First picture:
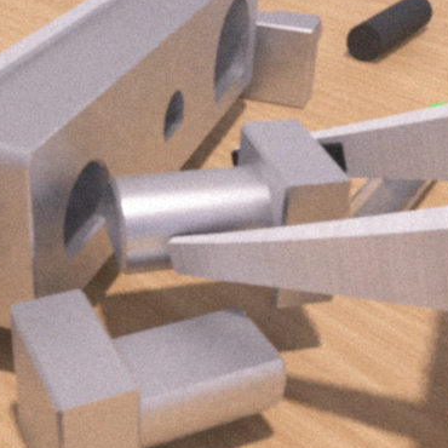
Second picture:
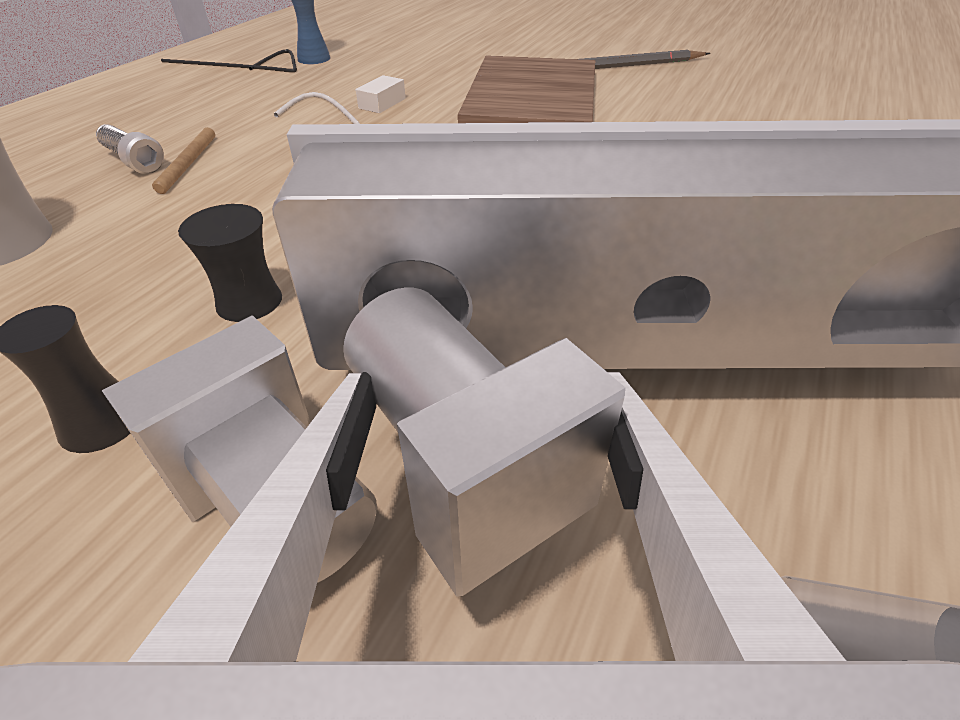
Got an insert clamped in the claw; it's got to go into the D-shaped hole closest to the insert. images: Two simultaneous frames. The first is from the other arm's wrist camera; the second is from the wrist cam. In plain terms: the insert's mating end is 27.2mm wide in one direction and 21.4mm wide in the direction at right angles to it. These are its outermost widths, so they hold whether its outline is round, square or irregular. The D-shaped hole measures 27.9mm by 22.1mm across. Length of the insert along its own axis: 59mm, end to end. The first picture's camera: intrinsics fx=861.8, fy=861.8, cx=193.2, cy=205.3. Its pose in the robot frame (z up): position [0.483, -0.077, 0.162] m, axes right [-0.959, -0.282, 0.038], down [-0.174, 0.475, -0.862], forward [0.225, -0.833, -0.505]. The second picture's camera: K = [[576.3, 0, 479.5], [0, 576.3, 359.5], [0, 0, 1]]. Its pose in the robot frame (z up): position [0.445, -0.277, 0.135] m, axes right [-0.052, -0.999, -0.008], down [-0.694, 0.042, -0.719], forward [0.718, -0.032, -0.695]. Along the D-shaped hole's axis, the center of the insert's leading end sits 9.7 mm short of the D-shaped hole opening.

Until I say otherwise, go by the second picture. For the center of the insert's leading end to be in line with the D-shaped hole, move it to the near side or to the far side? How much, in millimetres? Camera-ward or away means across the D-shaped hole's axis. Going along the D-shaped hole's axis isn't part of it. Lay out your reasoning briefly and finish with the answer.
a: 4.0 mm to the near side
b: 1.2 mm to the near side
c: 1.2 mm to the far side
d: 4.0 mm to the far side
The second picture: tip at [392, 332], D-shaped hole at [415, 307]
The first picture: tip at [112, 228], D-shaped hole at [88, 211]
Let g be the gap along the axis, d the offset away from the second picture's camera, and s the offset to the right in the second picture
s ≈ -5.0 mm
In the second picture it looks 6.9 mm out along the axis: 0.63 g + 0.77 d + 0.02 s = 6.9
In the first picture it looks 7.3 mm out along the axis: 0.92 g + 0.14 d + 0.35 s = 7.3
Solving: g = 9.7 mm, d = 1.2 mm
Final answer: b

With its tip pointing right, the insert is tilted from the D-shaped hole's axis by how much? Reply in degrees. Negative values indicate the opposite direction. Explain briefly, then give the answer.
Tip at [392, 332]
50 mm back along its center line: [512, 469]
If it were straight, that would be at [362, 508]
The difference has a component of 143.5 px right
At about 5.15 px/mm, that's 143.5 / 5.15 = 27.9 mm
Its tail end leans asin(27.9 / 50) = 34° that way, so its tip points left
Final answer: -34

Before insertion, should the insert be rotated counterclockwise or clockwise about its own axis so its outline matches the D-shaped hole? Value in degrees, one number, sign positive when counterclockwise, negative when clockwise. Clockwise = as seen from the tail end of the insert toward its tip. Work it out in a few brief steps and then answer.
Across its tip, its midline runs from [347, 352] to [434, 314]
Matched to the D-shaped hole, that would run from [347, 352] to [434, 314]
So it's rolled about 0°
Final answer: 0

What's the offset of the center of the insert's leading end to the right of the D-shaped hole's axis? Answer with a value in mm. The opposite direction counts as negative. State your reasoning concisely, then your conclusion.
Tip at [392, 332], D-shaped hole at [415, 307]
Gap along the axis ≈ 9.7 mm
Pushed straight in, it lands at [396, 308]
Its miss has a component of 19.2 px left
Scale that way ≈ 3.85 px/mm
Offset = 19.2 / 3.85 = 5.0 mm
Final answer: -5.0
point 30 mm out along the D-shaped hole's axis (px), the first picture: [190, 234]
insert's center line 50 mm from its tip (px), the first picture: [288, 210]
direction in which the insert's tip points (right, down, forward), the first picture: [-0.96, 0.10, -0.25]
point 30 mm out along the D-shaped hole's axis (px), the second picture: [404, 391]
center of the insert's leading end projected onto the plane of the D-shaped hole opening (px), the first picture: [80, 221]

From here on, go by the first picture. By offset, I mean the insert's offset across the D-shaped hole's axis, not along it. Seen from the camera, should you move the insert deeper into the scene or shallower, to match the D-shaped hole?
Deeper

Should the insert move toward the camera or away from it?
away
